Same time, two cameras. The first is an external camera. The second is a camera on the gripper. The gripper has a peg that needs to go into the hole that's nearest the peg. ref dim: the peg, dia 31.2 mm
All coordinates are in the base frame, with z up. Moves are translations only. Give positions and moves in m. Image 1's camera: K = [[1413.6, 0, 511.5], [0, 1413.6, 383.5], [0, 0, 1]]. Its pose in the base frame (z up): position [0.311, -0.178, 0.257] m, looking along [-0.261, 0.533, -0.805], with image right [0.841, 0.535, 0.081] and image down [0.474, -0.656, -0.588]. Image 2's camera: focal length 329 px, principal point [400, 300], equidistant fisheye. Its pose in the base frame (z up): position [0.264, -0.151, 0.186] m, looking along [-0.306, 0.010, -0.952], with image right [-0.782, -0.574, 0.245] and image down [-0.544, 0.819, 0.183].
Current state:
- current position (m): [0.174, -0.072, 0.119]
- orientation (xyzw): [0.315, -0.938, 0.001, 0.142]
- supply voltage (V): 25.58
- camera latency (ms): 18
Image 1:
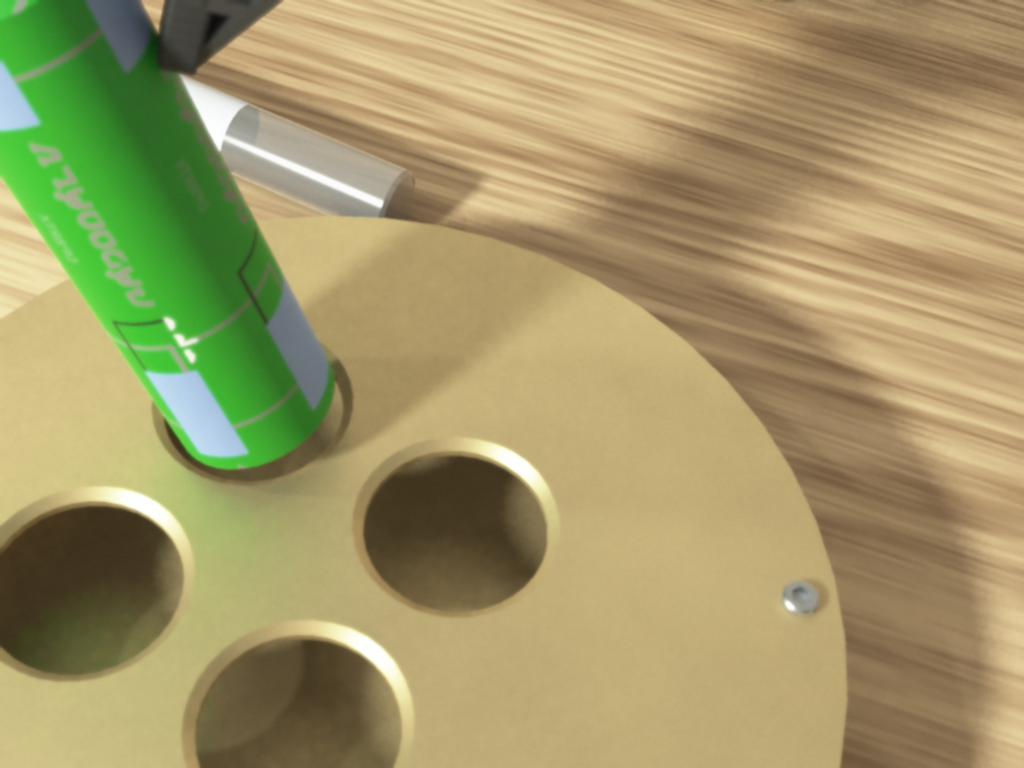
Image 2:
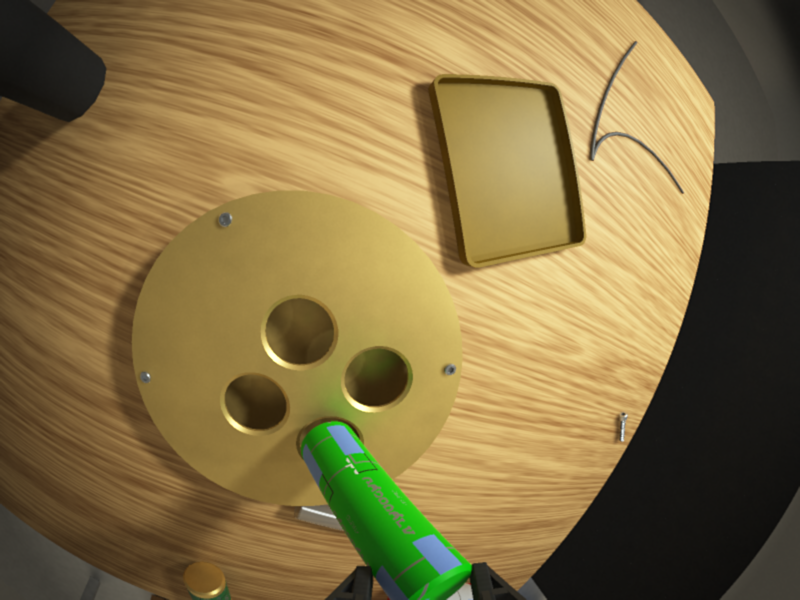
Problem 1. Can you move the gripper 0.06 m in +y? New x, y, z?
[0.174, -0.012, 0.119]
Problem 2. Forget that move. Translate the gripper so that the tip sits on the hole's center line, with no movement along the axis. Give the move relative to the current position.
[-0.004, 0.003, 0.000]
